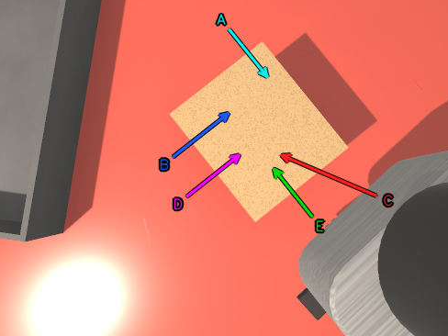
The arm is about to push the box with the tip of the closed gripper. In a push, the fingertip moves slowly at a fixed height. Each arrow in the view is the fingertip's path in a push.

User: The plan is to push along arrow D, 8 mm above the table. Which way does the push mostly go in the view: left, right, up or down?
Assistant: right

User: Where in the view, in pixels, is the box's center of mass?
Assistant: (255, 138)

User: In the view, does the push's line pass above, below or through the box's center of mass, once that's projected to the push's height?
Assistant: Through it

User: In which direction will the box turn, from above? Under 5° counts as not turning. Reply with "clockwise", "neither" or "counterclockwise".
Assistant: neither
